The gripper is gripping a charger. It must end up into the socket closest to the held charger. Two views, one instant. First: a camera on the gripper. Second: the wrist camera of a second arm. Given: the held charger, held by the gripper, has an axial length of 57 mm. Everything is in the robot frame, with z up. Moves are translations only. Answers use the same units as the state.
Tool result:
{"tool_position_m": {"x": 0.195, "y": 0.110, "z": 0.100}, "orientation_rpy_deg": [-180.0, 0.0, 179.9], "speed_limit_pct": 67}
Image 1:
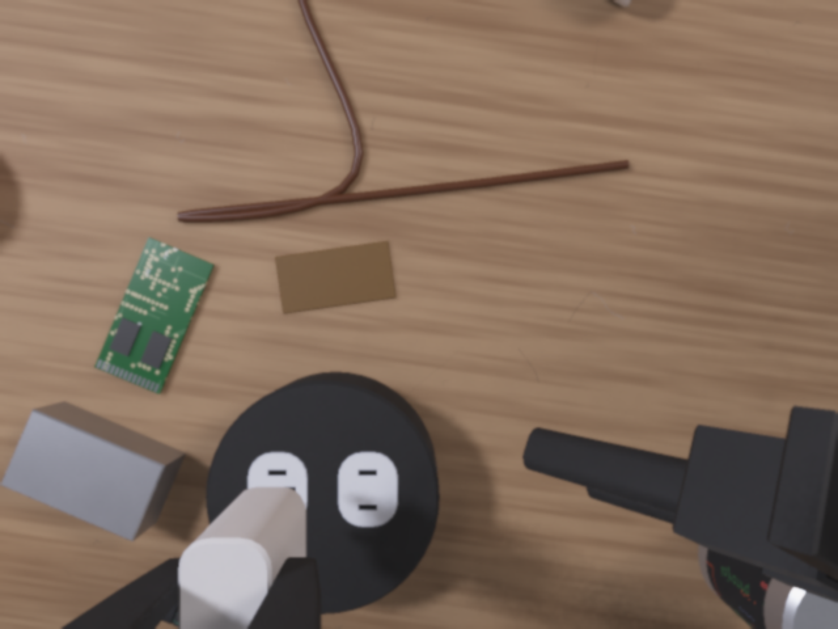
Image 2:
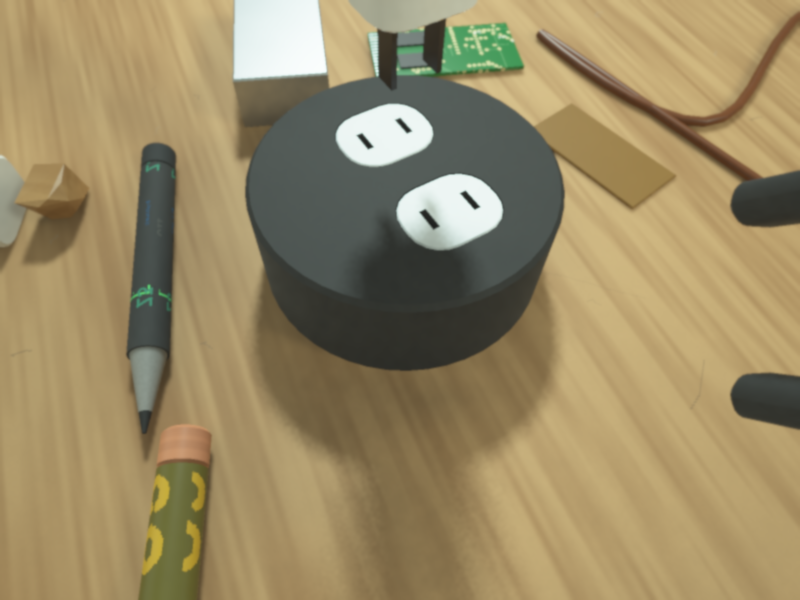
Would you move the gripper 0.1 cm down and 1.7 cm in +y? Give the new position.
{"x": 0.195, "y": 0.127, "z": 0.099}
